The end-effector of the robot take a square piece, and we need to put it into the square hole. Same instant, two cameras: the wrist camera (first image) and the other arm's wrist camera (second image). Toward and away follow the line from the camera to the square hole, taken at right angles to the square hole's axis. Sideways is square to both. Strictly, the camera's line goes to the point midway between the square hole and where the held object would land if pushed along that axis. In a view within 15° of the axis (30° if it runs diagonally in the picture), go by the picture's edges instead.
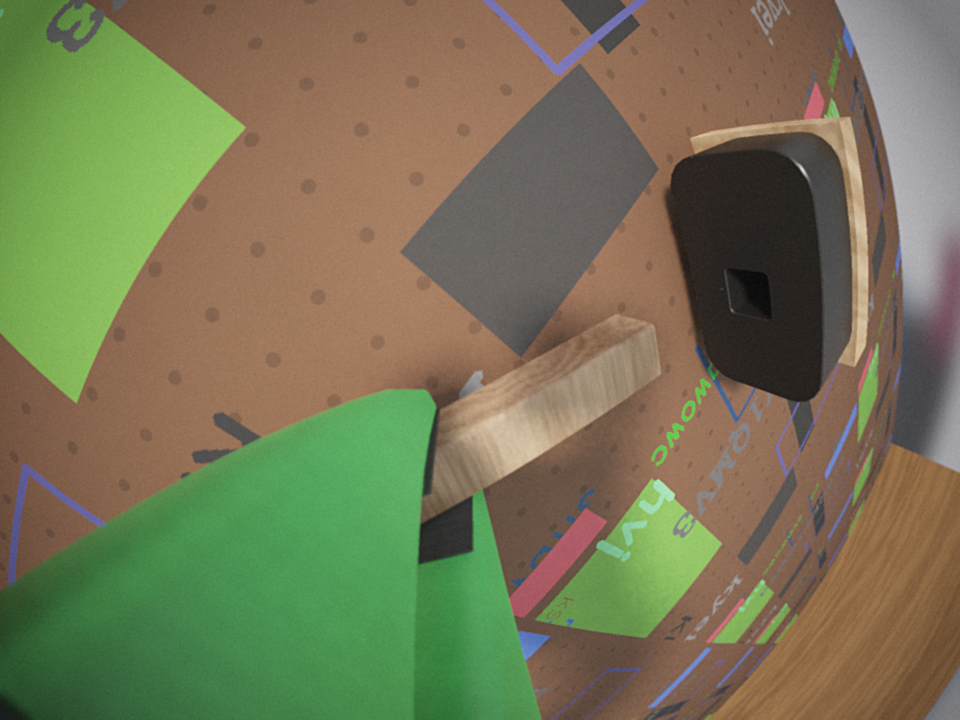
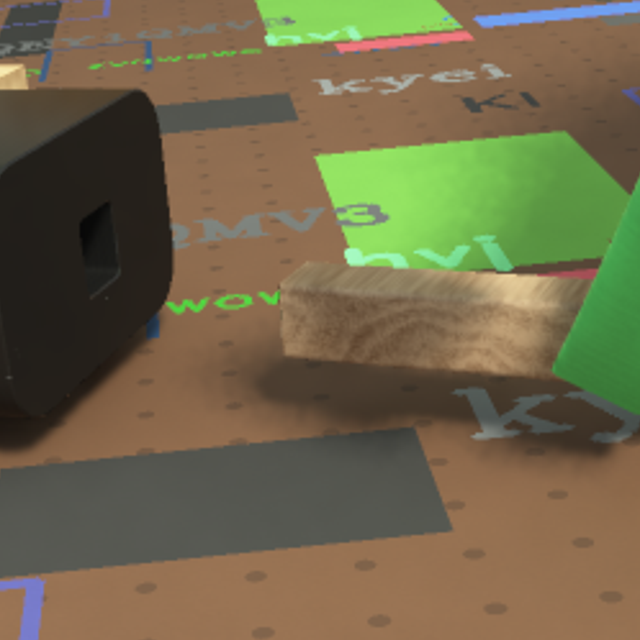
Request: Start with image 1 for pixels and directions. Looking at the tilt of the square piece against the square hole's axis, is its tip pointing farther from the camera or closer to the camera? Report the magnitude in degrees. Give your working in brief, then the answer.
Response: Tip at [638, 343]
30 mm back along its center line: [523, 413]
If it were straight, that would be at [527, 424]
The difference has a component of 2.1 px closer to the camera
At about 1.39 px/mm, that's 2.1 / 1.39 = 1.5 mm
Its back end leans asin(1.5 / 30) = 3° that way, so its tip points farther from the camera
So: farther, 3 degrees
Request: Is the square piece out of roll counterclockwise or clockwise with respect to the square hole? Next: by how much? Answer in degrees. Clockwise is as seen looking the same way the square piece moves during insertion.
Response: clockwise, 1 degree
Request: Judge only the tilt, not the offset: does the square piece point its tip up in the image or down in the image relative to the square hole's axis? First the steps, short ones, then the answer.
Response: Tip at [638, 343]
30 mm back along its center line: [523, 413]
If it were straight, that would be at [527, 424]
The difference has a component of 10.7 px up in the image
At about 5.36 px/mm, that's 10.7 / 5.36 = 2.0 mm
Its back end leans asin(2.0 / 30) = 4° that way, so its tip points down in the image
So: down
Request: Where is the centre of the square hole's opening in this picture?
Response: [748, 294]
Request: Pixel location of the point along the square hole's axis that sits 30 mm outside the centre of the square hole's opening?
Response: [679, 355]
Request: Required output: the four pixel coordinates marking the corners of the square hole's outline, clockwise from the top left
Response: [724, 268], [766, 274], [771, 320], [731, 312]
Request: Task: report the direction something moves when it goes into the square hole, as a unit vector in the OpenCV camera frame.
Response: [0.83, -0.51, 0.24]
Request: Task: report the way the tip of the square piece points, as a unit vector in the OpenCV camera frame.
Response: [0.86, -0.44, 0.27]
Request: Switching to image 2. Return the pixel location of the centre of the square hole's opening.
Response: [100, 249]
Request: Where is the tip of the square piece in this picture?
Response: [295, 309]
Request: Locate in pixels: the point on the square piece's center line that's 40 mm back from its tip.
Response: [545, 327]
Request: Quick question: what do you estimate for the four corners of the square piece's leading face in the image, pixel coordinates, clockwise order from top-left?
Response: [277, 284], [308, 259], [312, 332], [283, 359]
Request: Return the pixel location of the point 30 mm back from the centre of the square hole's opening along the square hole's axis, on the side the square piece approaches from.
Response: [273, 253]
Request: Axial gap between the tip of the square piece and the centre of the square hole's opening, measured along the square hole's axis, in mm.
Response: 34.1 mm
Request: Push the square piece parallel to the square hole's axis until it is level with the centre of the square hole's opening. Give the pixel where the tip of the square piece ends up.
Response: [98, 301]
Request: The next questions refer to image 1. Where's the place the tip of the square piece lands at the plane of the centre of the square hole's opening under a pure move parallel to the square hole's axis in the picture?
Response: [721, 278]
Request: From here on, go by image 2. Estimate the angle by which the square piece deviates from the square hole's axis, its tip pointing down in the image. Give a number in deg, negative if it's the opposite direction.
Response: -2
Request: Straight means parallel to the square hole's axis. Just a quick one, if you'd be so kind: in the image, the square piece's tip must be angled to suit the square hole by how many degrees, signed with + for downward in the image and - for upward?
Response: +2°
